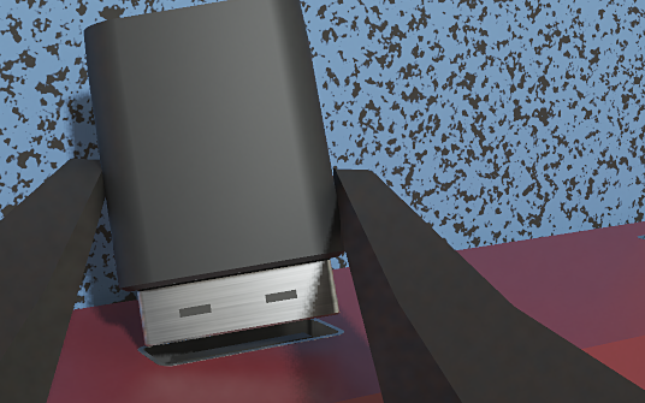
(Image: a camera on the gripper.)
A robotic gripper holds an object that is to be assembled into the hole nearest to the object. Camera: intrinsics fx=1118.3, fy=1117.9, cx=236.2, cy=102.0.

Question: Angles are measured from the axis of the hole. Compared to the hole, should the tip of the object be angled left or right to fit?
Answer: Left.

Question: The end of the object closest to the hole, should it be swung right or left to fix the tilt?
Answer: It should be swung left.

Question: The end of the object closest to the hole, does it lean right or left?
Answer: It leans right.

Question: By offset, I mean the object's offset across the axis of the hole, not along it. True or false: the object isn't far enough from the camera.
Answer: True

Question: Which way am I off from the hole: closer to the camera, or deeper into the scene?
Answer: Closer to the camera.

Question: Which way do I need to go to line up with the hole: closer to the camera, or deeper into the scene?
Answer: Deeper into the scene.

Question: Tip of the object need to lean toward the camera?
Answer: No

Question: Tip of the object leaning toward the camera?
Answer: Yes

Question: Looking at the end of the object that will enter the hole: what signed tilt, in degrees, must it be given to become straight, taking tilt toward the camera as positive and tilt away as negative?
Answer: -14.1°
